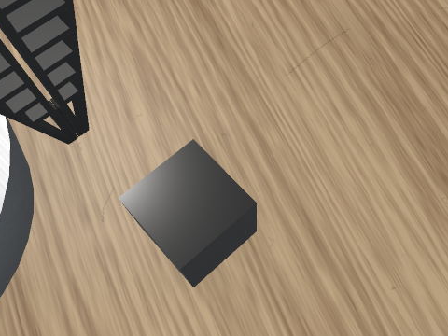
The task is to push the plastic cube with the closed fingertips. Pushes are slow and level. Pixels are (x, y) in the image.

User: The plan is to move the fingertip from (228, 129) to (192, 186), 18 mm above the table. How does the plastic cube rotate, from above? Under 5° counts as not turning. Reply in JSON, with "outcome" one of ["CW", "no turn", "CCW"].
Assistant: {"outcome": "CCW"}

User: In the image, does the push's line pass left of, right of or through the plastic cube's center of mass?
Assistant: Left of it
